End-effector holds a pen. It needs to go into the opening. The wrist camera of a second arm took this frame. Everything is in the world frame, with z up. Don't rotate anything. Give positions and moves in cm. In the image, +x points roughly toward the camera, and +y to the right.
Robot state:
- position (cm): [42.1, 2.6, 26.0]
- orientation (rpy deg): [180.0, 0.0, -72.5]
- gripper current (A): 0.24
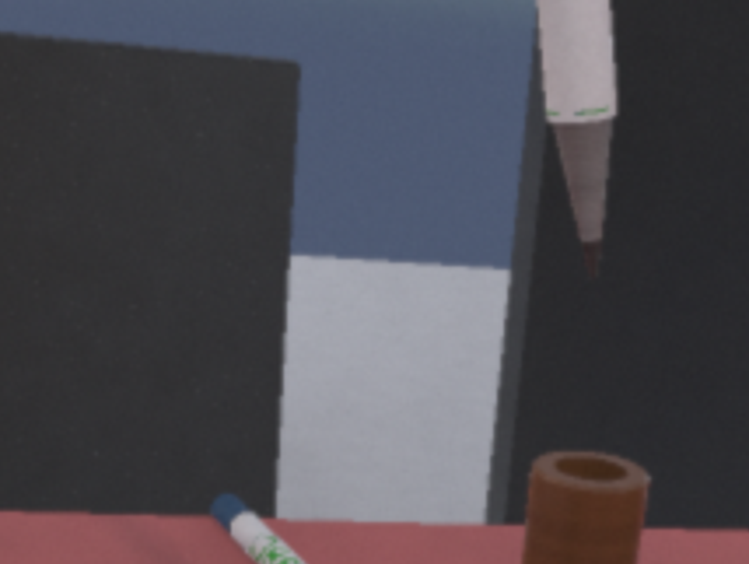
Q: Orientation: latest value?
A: [180.0, 0.0, -72.5]
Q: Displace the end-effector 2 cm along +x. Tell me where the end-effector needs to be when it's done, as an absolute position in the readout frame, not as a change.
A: [44.1, 2.6, 26.0]
